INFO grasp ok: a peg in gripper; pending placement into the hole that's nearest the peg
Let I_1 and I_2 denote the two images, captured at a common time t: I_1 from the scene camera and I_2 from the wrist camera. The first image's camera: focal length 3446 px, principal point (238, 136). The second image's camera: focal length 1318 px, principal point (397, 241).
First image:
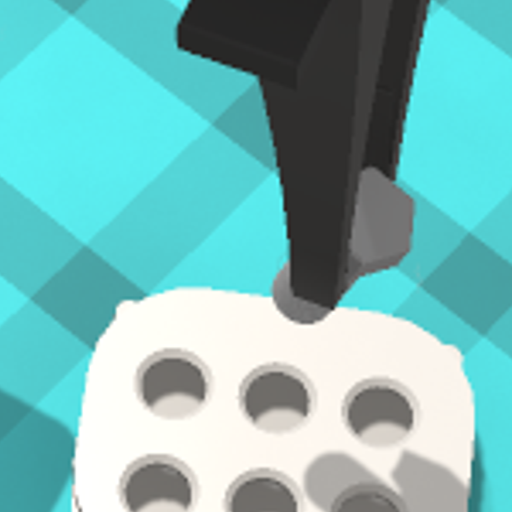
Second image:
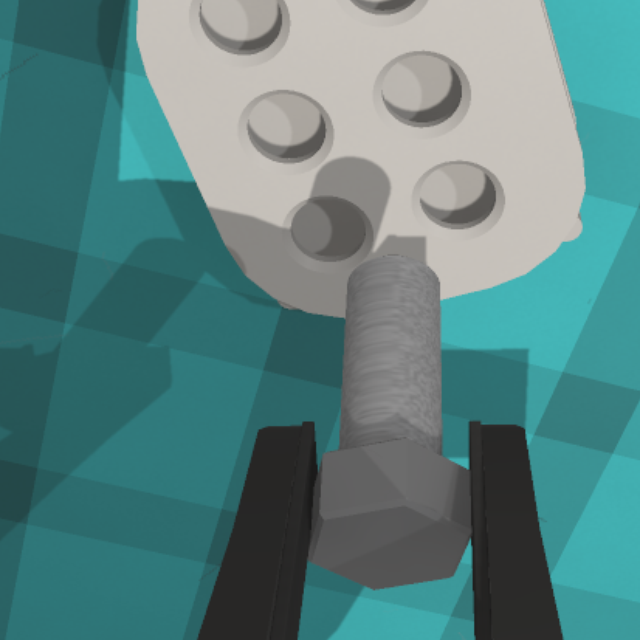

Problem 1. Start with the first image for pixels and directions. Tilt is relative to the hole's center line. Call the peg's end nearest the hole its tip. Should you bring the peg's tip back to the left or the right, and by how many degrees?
The right, 13°
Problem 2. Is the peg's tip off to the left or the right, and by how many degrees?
The left, 13°
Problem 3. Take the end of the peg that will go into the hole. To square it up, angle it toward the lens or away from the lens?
Toward the lens
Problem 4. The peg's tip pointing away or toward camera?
away
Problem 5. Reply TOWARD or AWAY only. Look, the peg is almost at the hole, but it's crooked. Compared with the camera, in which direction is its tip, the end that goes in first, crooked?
AWAY
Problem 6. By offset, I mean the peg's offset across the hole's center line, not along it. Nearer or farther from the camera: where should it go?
farther
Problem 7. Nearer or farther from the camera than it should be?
nearer
